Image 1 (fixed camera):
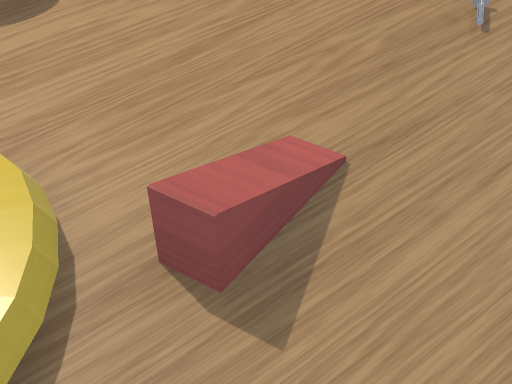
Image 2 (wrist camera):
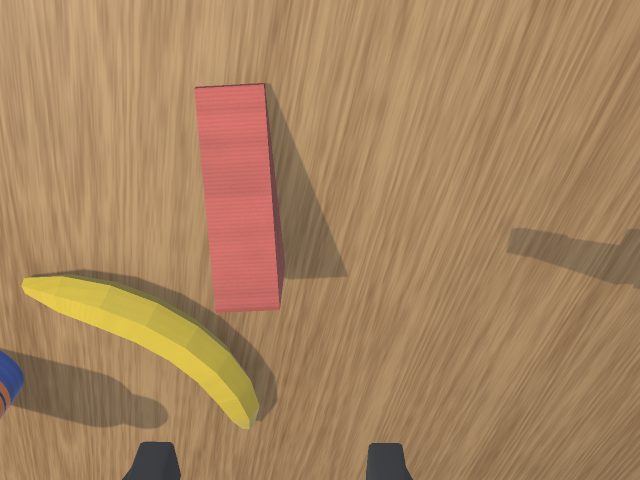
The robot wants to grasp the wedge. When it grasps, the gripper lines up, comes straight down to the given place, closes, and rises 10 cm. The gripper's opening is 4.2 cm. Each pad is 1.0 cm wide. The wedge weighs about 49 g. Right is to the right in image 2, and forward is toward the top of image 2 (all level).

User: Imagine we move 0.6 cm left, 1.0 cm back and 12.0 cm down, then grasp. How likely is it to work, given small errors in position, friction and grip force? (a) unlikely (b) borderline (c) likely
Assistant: a

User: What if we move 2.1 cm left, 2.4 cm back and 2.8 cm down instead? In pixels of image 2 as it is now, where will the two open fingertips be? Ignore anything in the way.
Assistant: [143, 422] and [283, 422]

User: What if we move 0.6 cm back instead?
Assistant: [182, 475] and [365, 476]
